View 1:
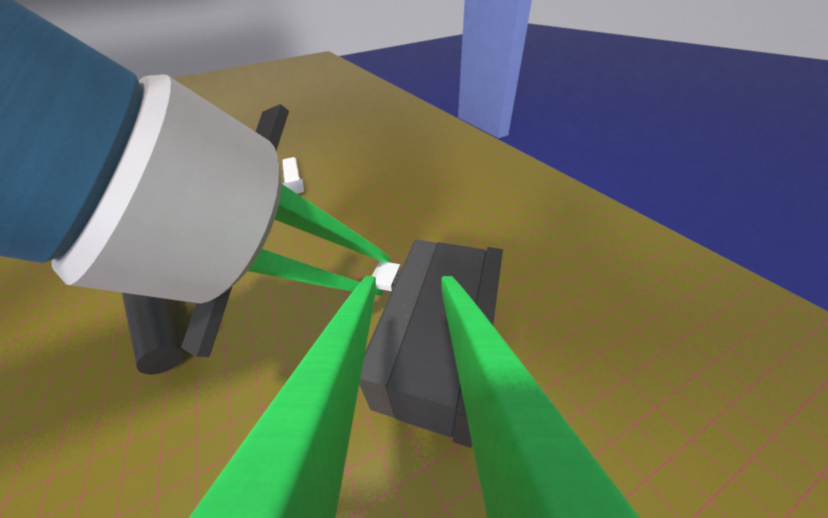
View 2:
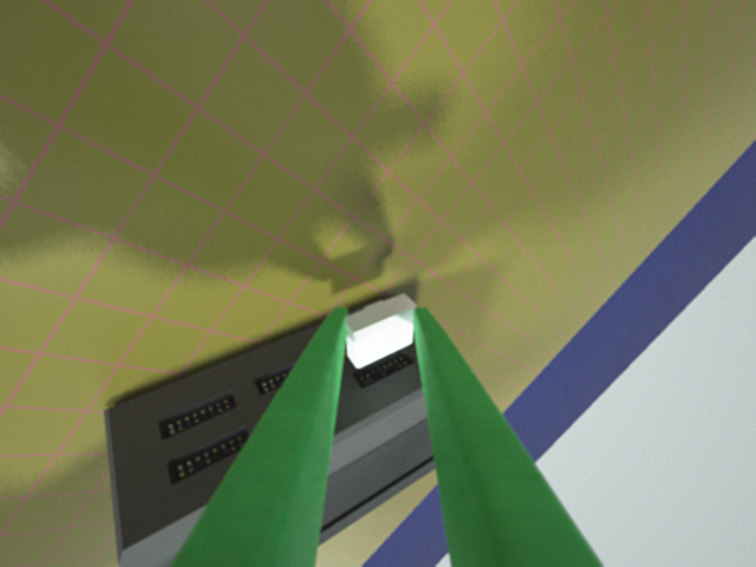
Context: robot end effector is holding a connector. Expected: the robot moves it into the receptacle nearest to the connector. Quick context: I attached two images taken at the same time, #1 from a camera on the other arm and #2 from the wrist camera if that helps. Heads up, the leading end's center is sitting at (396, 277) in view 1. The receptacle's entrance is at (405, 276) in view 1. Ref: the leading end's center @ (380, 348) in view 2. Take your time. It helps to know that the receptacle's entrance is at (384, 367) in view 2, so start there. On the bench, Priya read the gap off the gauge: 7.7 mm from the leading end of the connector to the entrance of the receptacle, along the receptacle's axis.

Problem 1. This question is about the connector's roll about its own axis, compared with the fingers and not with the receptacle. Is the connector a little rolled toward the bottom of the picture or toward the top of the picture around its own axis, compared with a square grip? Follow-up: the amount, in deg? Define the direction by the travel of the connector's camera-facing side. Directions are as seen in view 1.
Up, 32 deg
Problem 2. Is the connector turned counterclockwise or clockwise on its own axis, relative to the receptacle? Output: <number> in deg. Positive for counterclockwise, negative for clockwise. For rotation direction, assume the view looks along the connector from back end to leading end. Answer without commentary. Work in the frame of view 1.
0
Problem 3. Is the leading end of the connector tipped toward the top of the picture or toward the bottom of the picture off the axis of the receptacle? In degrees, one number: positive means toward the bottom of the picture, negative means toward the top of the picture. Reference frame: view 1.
-1
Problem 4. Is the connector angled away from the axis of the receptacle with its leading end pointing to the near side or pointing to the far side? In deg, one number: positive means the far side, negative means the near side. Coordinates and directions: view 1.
-2
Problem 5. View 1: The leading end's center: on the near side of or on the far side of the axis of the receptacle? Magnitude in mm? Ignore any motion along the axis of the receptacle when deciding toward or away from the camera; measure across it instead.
Far side, 2.3 mm
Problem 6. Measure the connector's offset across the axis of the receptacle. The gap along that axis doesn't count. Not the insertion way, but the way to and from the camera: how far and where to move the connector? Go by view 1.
2.3 mm closer to the camera
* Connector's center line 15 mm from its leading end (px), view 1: (378, 274)
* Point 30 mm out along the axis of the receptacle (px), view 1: (369, 269)
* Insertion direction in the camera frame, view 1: [0.95, 0.17, -0.26]
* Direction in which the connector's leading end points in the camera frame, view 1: [0.95, 0.14, -0.28]
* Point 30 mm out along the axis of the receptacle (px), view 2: (387, 308)
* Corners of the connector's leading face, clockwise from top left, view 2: (347, 354), (400, 330), (412, 342), (357, 368)
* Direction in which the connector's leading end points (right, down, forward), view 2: [0.00, 0.79, 0.62]
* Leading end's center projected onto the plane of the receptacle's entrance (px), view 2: (379, 362)
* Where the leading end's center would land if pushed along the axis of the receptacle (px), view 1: (405, 279)
